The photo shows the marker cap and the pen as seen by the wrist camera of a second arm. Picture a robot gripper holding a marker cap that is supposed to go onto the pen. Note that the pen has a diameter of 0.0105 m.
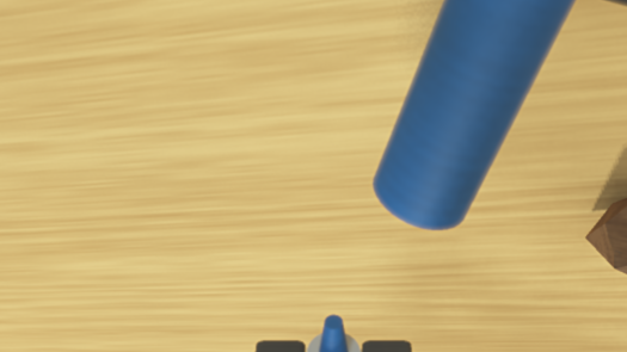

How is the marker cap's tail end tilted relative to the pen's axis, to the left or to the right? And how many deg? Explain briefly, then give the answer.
Leading end at (419, 196)
30 mm back along its center line: (500, 16)
If it were straight, that would be at (435, 8)
The difference has a component of 65.9 px to the right
At about 8.27 px/mm, that's 65.9 / 8.27 = 8.0 mm
Its tail end leans asin(8.0 / 30) = 15° that way, so its leading end points to the left
Final answer: Right, 15°
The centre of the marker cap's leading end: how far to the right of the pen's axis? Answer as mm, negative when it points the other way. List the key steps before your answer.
Leading end at (419, 196), pen at (333, 321)
Gap along the axis ≈ 28.3 mm
Pushed straight on, it lands at (407, 325)
Its miss has a component of 74.4 px to the right
Scale that way ≈ 5.98 px/mm
Offset = 74.4 / 5.98 = 12.4 mm
Final answer: 12.4
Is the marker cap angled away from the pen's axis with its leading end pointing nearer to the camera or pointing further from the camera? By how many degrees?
Nearer, 1°
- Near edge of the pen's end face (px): (332, 329)
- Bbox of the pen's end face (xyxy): [324, 314, 342, 329]
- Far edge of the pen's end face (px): (334, 314)
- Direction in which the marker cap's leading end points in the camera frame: [-0.27, 0.79, 0.55]
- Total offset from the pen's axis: 12.4 mm
